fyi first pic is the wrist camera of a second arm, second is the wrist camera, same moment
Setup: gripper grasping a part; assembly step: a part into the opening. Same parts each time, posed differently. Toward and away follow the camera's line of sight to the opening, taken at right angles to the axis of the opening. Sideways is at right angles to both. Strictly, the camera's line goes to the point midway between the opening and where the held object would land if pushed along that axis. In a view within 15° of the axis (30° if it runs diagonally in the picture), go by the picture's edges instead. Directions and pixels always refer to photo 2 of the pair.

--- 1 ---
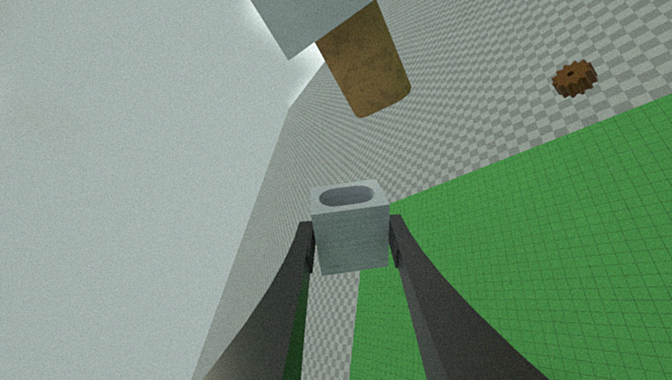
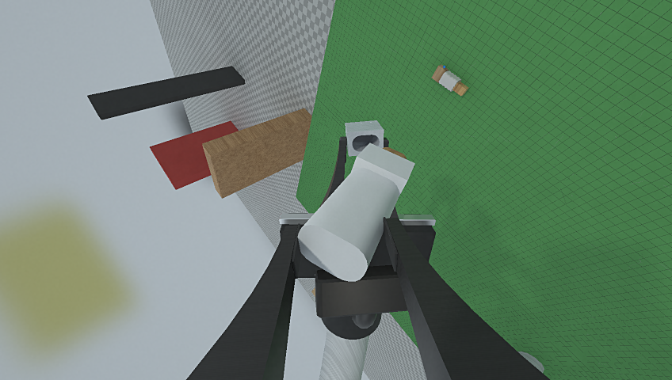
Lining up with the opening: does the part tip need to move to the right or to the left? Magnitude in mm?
11 mm left
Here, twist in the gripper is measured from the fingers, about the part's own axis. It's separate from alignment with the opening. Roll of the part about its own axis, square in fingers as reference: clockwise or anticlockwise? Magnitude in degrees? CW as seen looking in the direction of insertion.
21.2° clockwise
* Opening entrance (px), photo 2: (365, 143)

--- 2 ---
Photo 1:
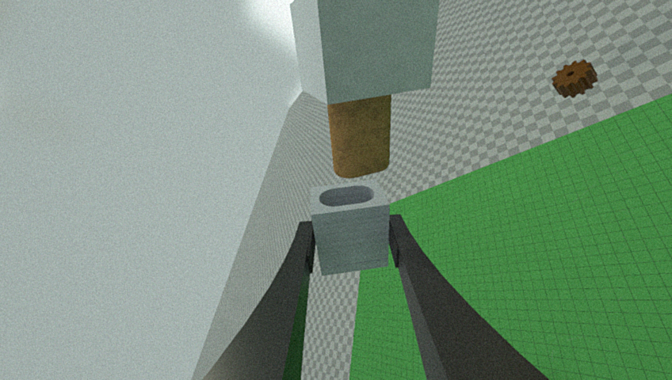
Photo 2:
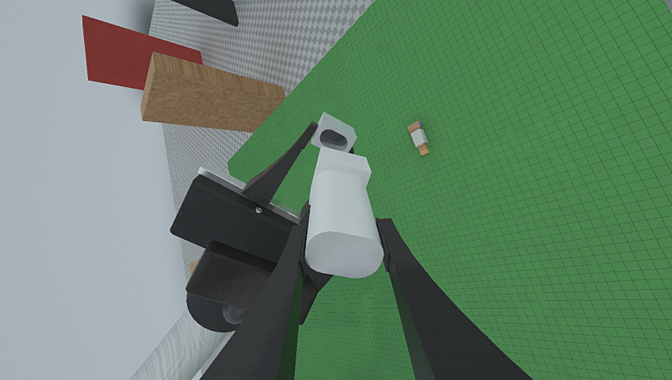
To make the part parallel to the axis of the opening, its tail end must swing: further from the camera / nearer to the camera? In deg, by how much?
0.5° nearer
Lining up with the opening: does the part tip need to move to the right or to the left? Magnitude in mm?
1 mm left
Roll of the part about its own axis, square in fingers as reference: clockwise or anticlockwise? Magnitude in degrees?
19.3° clockwise
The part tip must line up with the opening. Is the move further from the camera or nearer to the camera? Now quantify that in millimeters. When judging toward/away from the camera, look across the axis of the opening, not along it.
7 mm nearer
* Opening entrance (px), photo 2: (333, 140)
